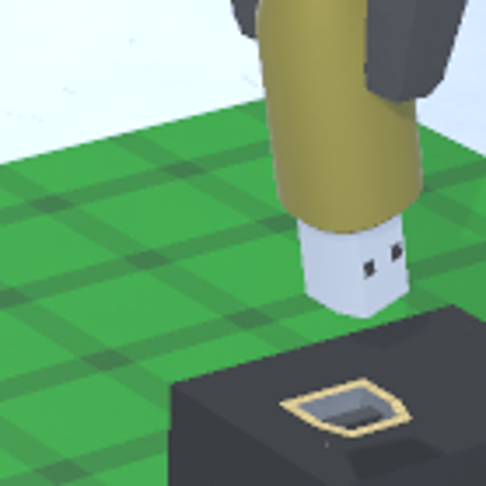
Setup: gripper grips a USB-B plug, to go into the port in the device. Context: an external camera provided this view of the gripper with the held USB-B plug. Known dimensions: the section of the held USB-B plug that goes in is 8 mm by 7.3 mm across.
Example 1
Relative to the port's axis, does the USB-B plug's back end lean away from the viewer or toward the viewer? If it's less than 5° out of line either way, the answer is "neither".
toward

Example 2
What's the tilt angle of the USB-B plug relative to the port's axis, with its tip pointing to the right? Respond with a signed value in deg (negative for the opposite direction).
+7.4

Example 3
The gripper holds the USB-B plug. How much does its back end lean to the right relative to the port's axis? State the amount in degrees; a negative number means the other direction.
-7.4
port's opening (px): (351, 409)
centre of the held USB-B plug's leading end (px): (362, 291)
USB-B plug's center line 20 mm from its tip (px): (342, 123)
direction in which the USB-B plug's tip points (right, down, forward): [0.10, 0.71, 0.70]
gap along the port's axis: 13.2 mm
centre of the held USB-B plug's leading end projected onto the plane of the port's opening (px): (356, 413)
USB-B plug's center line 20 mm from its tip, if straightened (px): (371, 97)
